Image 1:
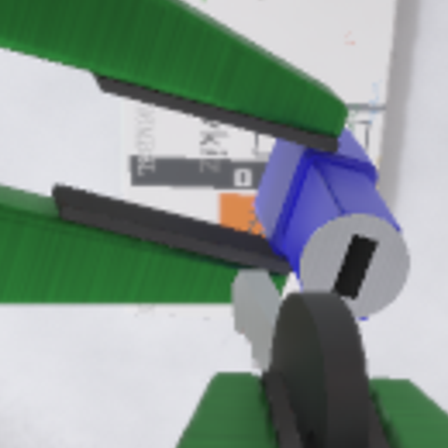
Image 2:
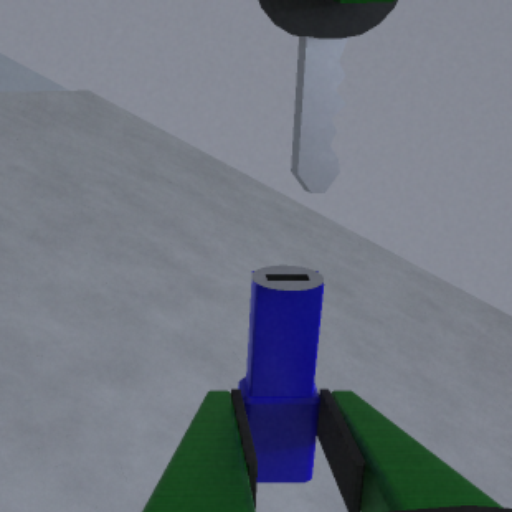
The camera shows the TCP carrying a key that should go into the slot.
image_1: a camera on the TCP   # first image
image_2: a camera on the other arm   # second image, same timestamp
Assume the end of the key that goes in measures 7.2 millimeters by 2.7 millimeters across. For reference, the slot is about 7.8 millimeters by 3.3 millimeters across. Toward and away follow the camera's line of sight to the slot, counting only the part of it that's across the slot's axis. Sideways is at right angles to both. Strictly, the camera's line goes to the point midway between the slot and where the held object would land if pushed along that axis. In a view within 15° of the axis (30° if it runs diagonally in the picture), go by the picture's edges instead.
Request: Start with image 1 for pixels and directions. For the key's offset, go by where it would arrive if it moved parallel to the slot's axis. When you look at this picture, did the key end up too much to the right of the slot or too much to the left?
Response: left

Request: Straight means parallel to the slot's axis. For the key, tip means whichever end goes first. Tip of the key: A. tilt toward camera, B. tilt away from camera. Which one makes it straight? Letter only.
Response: B

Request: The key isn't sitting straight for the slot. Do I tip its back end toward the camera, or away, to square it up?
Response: Toward

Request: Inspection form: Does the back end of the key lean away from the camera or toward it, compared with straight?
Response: The back end leans 3° away from the camera.

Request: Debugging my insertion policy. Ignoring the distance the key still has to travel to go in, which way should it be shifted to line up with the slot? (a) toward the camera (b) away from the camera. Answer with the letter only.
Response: b

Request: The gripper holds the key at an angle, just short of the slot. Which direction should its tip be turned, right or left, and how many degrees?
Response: Right, 4 degrees

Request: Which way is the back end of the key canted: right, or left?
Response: It's canted right.

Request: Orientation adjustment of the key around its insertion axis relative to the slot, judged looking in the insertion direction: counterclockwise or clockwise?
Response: clockwise
